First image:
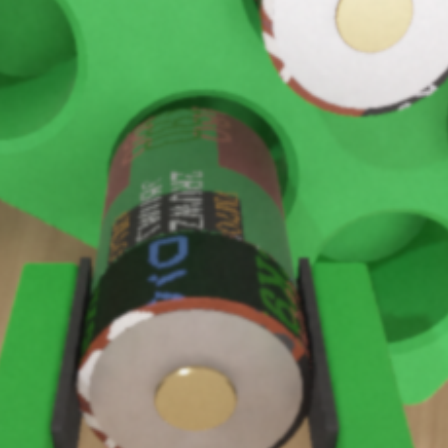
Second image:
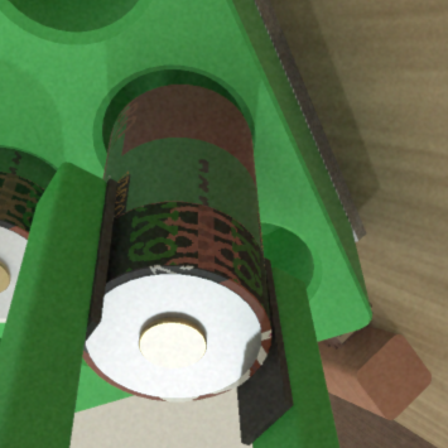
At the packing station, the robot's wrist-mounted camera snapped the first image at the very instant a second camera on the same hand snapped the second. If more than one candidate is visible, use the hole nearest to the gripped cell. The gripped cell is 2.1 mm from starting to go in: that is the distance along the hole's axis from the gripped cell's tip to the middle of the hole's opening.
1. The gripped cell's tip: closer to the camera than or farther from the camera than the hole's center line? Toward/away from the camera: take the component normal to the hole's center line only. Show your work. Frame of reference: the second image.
The second image: leading end at [181, 149], hole at [173, 140]
The first image: leading end at [193, 187], hole at [203, 181]
Let g be the gap along the axis, d the offset away from the second image's camera, and s the offset to the right in the second image
s ≈ 1.8 mm
In the second image it looks 1.8 mm out along the axis: 0.53 g + 0.85 d - 0.01 s = 1.8
In the first image it looks 1.0 mm out along the axis: 0.45 g - 0.79 d + 0.42 s = 1.0
Solving: g = 2.1 mm, d = 0.9 mm
So: farther
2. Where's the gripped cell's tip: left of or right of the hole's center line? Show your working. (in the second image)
Leading end at [181, 149], hole at [173, 140]
Gap along the axis ≈ 2.1 mm
Pushed straight in, it lands at [181, 144]
Its miss has a component of 7.8 px right
Scale that way ≈ 4.29 px/mm
Offset = 7.8 / 4.29 = 1.8 mm
So: right
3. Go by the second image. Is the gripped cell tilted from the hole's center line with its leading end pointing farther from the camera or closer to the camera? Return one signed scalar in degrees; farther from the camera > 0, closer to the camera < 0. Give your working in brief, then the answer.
If it were straight, the gripped cell would be seen about 33° from end-on
It's seen about 31° from end-on
Its rear end leans 33 - 31 = 2° closer to the camera, so its leading end points farther from the camera
So: 2
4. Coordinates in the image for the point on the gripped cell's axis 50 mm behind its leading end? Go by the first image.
[194, 346]
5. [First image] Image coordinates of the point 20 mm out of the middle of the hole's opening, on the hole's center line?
[204, 232]
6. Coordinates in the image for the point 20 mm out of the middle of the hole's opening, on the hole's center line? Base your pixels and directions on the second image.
[170, 191]
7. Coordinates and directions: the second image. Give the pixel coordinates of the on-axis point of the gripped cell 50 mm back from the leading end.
[174, 296]
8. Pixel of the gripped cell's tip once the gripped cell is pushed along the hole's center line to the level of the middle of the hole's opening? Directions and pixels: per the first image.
[193, 182]
